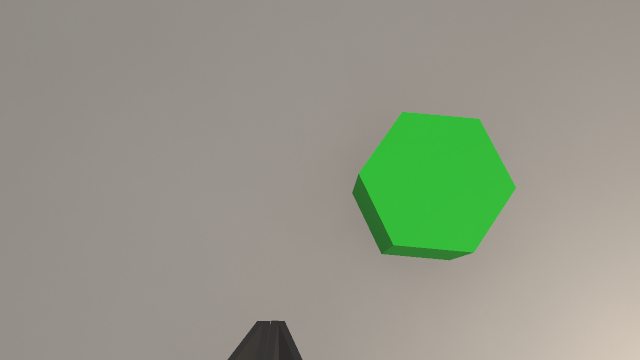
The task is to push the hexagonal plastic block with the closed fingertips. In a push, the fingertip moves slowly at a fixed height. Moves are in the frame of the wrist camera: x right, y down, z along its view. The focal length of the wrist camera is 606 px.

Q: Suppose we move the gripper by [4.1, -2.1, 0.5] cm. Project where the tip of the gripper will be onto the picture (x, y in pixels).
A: [444, 255]

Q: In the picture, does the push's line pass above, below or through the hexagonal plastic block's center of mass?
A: Below it

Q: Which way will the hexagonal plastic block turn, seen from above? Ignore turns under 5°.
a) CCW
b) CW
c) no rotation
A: a
